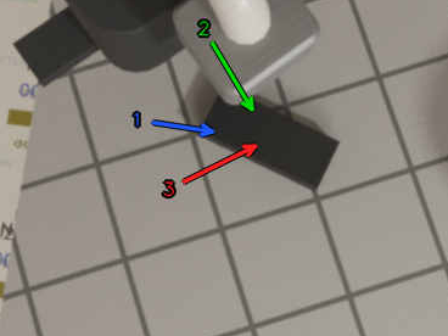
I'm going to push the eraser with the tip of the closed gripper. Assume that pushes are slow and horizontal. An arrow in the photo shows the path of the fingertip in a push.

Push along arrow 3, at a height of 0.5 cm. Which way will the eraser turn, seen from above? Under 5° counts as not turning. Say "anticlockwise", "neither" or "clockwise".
clockwise
